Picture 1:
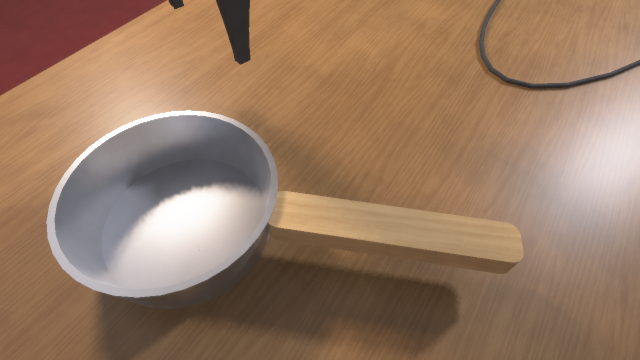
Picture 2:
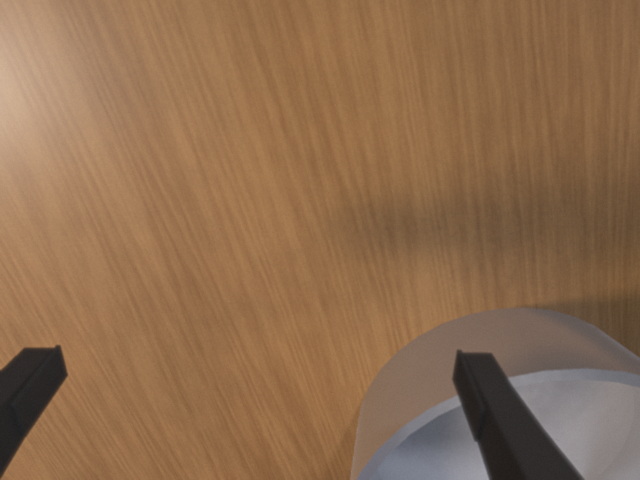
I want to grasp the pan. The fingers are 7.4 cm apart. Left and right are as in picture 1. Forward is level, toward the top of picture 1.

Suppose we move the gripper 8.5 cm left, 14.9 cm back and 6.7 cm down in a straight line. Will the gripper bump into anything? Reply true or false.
true
